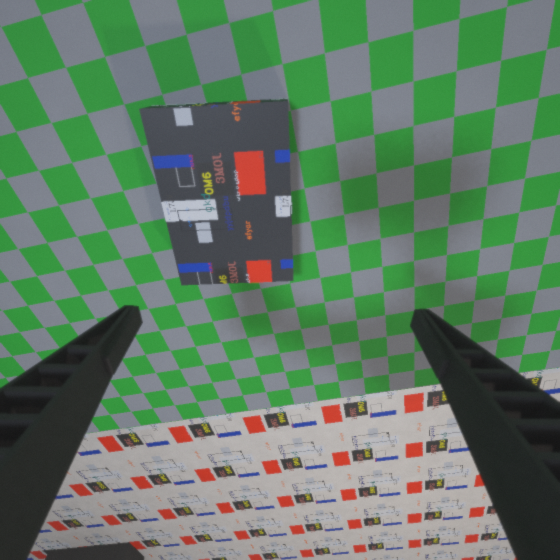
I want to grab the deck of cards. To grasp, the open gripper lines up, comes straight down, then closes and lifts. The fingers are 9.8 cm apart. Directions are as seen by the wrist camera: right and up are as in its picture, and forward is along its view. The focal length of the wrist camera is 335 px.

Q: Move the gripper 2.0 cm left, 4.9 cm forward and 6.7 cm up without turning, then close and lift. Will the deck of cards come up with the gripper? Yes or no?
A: Yes

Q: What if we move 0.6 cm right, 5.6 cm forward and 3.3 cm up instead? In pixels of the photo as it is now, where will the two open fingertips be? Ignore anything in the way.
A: (196, 239) and (381, 242)

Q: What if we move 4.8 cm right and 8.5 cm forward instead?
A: (275, 299) and (434, 301)
